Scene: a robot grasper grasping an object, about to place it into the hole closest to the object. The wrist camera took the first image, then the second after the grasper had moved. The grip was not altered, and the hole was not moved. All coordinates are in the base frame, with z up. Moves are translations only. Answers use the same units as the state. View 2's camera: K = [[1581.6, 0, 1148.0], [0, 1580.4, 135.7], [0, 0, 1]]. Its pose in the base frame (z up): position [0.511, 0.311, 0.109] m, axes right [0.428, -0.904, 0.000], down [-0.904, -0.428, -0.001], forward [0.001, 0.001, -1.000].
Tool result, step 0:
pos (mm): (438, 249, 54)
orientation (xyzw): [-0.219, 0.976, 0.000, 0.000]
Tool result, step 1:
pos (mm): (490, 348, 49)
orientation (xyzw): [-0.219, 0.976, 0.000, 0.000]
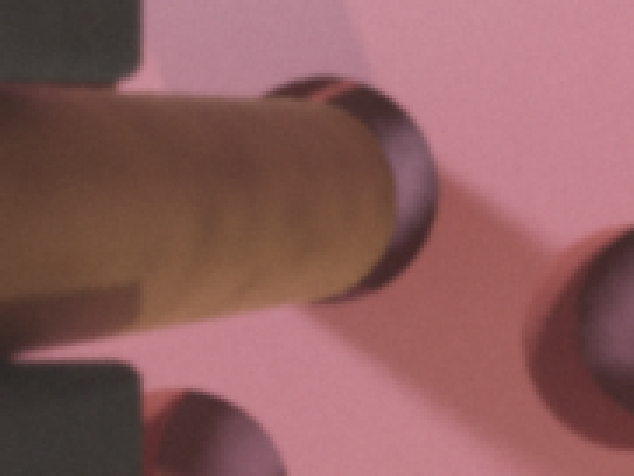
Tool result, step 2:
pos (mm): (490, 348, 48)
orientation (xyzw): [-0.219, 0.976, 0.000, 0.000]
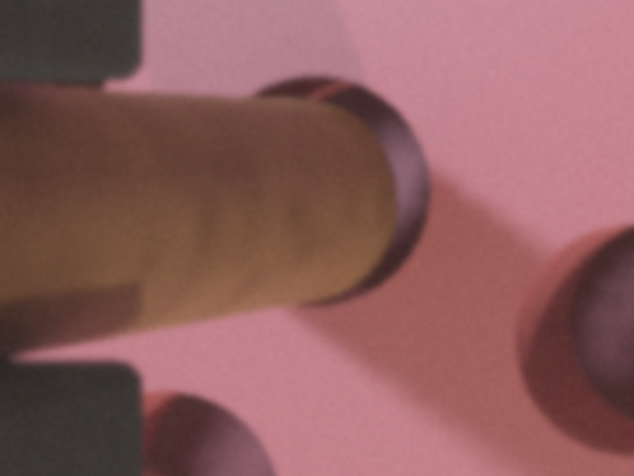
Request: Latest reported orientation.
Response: [-0.219, 0.976, 0.000, 0.000]
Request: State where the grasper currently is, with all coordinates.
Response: (490, 348, 48)
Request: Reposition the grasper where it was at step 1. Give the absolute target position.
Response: (490, 348, 49)
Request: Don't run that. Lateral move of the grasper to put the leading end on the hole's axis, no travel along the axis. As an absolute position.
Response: (491, 348, 48)
